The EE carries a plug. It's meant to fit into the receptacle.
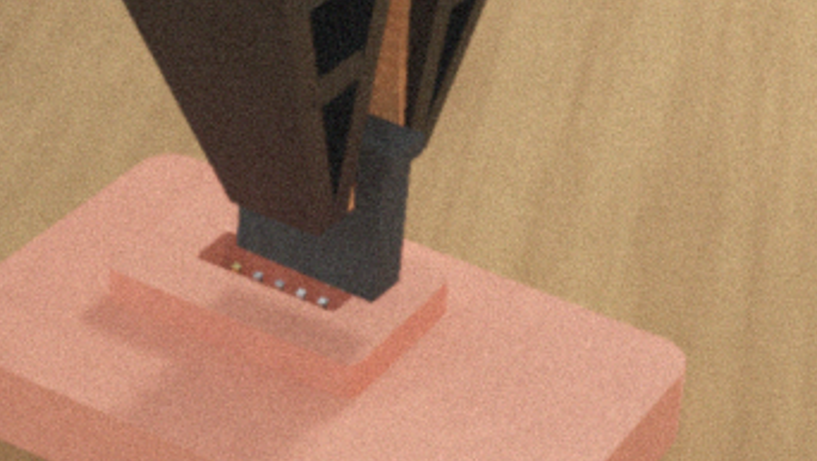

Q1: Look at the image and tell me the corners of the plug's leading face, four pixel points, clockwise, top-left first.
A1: x=233, y=247, x=264, y=225, x=401, y=282, x=372, y=306

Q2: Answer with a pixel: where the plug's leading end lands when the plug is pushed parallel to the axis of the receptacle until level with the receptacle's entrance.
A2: x=316, y=301

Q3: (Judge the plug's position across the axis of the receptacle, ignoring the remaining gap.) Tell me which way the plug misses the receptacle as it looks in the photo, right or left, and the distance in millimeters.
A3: Right, 4 millimeters

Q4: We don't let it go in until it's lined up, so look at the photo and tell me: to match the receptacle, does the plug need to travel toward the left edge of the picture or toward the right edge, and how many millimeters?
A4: Toward the left edge, 4 mm

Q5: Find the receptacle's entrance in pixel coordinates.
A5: x=279, y=270

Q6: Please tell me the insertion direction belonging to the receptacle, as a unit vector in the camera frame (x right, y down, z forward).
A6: [-0.08, 0.84, 0.54]

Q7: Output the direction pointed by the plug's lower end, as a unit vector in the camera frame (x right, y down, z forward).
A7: [-0.12, 0.85, 0.51]

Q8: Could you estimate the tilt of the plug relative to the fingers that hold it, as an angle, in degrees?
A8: 2.9

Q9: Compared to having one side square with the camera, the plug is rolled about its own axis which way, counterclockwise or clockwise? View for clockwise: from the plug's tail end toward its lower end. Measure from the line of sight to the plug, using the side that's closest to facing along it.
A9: Clockwise

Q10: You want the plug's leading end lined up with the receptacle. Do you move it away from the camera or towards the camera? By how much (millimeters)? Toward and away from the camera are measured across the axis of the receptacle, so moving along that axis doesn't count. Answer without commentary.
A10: 5 mm away

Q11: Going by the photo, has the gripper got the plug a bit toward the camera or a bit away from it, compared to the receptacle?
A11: A bit toward the camera, 5 mm.

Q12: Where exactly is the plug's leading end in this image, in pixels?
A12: x=317, y=264

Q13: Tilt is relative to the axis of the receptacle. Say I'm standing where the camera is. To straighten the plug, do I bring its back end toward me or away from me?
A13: Toward

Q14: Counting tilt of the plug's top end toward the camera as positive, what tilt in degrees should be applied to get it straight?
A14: 1.7°

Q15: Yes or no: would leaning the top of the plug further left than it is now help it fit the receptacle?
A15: yes

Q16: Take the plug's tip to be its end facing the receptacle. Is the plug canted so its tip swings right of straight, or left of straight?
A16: Left
